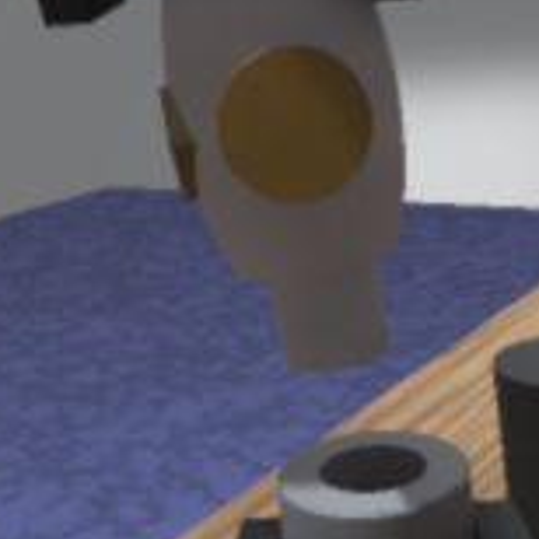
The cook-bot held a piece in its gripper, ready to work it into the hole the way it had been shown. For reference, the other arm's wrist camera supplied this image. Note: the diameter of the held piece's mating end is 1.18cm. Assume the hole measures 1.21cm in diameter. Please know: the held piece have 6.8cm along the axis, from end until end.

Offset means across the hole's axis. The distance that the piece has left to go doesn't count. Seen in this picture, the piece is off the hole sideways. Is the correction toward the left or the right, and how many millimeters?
Toward the right, 2.6 mm

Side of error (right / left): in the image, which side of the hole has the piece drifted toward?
Left

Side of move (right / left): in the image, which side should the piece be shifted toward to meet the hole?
Right

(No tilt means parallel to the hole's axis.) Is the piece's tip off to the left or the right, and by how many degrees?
The right, 7°

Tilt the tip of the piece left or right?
Left

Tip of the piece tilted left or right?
Right

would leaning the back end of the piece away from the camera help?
no

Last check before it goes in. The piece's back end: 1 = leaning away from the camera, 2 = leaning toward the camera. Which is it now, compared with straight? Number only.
1

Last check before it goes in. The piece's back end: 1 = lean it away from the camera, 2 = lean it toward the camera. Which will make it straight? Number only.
2

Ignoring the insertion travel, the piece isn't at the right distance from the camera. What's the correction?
Bring it closer to the camera.

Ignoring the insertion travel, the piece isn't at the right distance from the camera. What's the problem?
It's too far from the camera.
